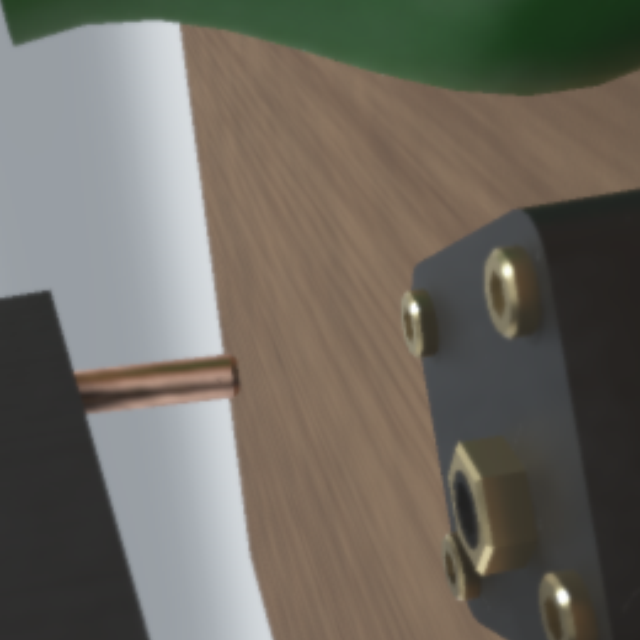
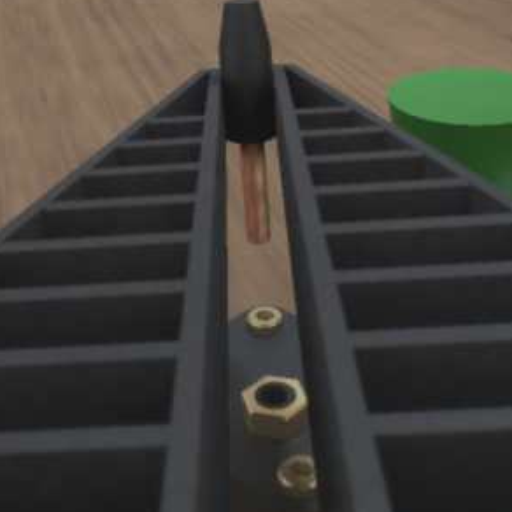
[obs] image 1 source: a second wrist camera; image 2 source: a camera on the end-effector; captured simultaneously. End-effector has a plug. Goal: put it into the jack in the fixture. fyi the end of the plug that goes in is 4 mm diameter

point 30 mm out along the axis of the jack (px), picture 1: x=82, y=575
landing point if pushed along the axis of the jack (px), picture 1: x=395, y=348
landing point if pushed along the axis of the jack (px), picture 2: x=263, y=315
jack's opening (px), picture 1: x=466, y=509
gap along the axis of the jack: 14.3 mm
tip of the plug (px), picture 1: x=238, y=375
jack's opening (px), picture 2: x=275, y=395
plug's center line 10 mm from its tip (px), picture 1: x=128, y=387
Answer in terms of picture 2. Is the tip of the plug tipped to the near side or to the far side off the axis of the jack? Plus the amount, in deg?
near side, 5°
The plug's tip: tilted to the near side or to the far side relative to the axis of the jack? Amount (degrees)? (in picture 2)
near side, 5°
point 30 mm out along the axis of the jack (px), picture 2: x=264, y=215
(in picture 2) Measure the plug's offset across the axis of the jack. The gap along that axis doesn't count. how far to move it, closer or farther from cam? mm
closer, 20.6 mm
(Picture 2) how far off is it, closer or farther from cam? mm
farther, 20.6 mm
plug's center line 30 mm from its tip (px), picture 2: x=245, y=61
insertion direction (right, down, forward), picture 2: [0.07, 0.93, 0.37]
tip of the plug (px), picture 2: x=259, y=240
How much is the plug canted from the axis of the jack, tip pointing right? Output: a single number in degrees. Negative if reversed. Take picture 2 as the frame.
1
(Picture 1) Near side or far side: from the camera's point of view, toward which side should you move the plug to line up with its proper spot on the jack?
Near side
